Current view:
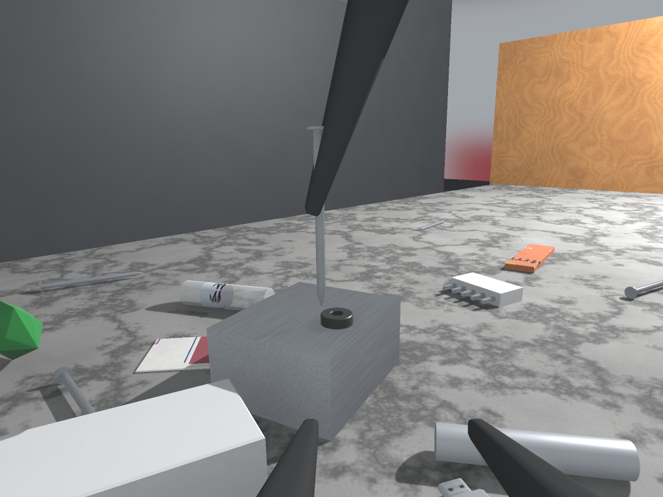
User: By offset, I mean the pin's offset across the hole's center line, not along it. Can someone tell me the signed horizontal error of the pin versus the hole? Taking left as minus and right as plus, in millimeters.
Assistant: -5.9 mm

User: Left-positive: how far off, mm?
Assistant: 5.9 mm

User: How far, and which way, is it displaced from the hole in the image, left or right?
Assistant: 5.9 mm left
